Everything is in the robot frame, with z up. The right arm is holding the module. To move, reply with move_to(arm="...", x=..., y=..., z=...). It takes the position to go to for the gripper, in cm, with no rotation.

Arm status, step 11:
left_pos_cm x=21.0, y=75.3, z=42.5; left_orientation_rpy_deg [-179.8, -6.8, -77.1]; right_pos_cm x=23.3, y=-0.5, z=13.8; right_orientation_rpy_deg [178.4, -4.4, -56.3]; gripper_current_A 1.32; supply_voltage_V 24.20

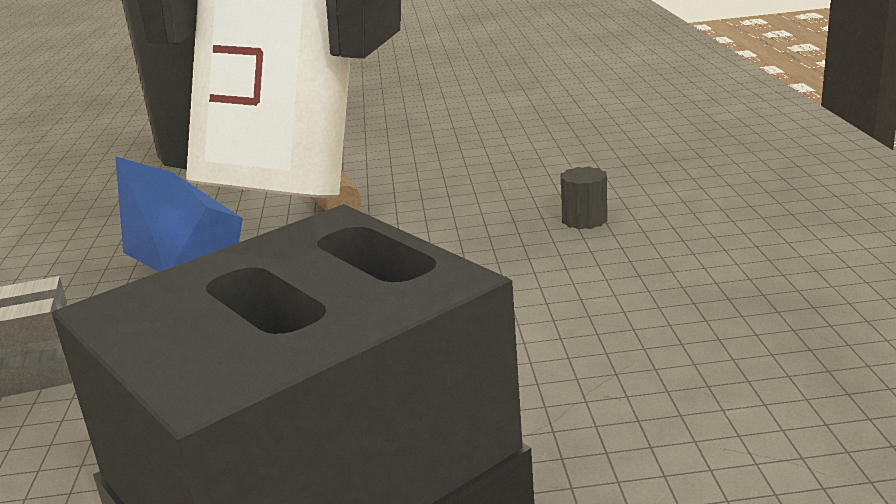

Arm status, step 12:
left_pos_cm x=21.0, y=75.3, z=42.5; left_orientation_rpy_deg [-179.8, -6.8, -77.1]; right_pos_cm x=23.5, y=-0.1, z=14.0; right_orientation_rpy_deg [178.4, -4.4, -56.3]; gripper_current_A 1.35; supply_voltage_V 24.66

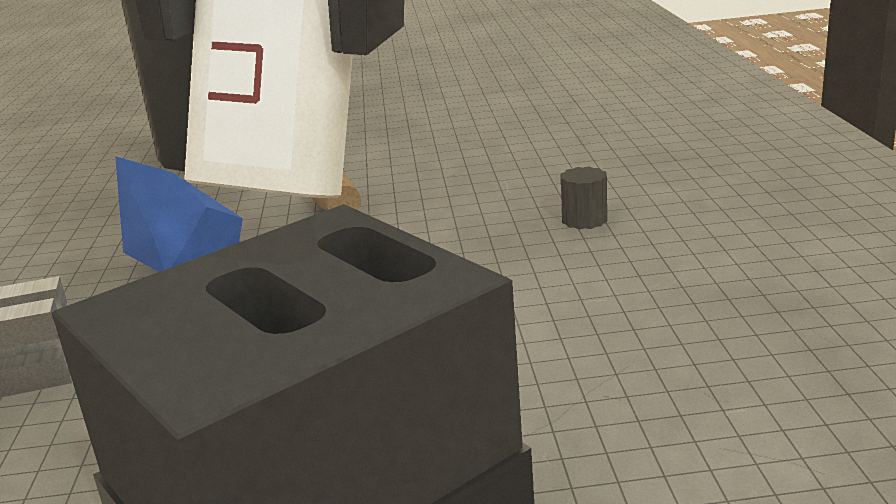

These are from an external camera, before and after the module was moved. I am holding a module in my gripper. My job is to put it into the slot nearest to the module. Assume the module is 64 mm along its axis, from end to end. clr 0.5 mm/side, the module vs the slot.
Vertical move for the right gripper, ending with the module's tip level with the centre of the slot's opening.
move_to(arm="right", x=23.5, y=-0.1, z=11.7)
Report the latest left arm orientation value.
[-179.8, -6.8, -77.1]
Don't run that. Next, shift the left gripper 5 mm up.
move_to(arm="left", x=21.0, y=75.3, z=43.0)
